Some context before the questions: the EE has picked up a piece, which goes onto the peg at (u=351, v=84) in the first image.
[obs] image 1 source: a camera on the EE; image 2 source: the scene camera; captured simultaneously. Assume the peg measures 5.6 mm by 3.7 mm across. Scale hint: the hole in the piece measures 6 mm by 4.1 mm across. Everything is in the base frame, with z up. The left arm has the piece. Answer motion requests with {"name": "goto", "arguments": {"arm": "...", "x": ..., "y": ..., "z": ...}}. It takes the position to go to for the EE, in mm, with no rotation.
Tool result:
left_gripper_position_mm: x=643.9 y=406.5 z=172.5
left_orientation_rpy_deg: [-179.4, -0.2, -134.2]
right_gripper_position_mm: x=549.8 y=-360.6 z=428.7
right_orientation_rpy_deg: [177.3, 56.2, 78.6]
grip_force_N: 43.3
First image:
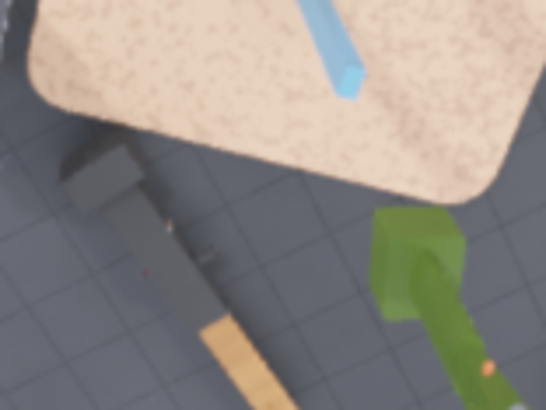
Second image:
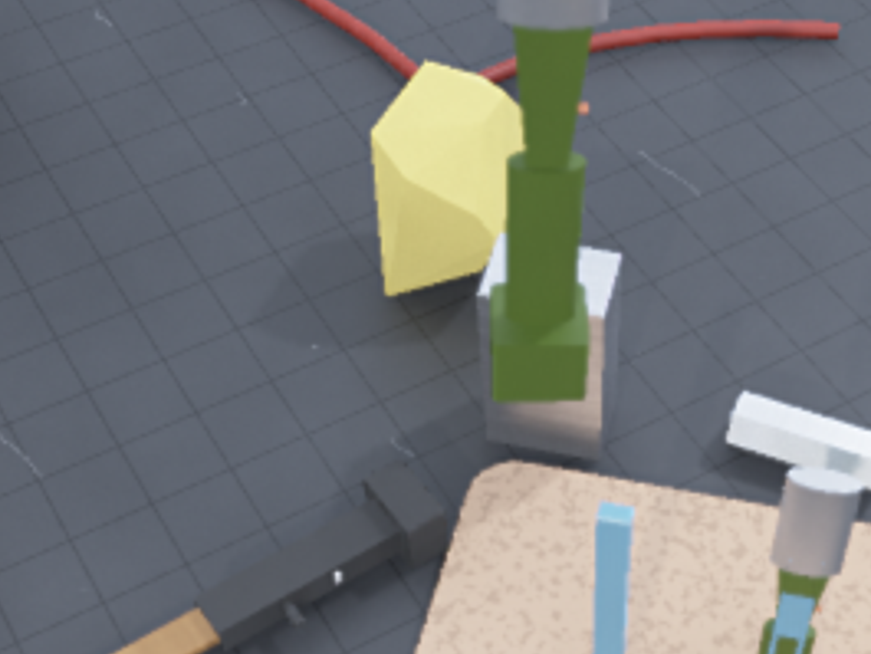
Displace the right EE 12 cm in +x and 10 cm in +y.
{"name": "goto", "arguments": {"arm": "right", "x": 669.8, "y": -260.6, "z": 428.7}}
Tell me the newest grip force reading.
43.3 N
